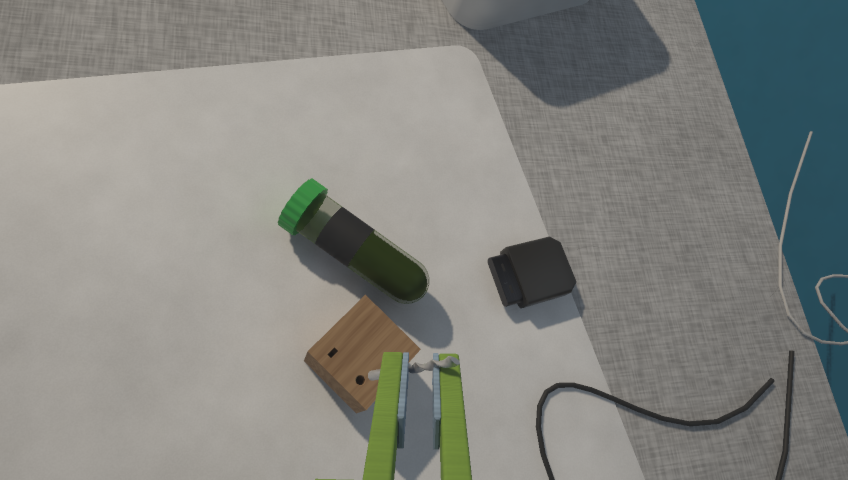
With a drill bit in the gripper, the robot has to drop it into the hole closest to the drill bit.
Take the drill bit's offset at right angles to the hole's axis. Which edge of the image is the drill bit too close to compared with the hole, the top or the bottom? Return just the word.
bottom
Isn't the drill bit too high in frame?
No
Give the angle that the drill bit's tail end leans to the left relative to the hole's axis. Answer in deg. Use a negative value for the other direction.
-20
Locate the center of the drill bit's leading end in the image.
[371, 375]
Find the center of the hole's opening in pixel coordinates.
[360, 380]
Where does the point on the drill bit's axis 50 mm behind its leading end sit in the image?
[445, 362]
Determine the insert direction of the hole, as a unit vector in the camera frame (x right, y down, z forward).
[-0.26, 0.34, 0.90]
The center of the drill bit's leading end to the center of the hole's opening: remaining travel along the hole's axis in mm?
Can't tell exactly from nearly end-on: roughly 25 to 51 mm. A look from the side would settle it.
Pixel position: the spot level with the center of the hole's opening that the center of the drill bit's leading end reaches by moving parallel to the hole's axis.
[360, 383]
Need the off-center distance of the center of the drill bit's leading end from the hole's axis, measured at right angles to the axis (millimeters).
1.2 mm
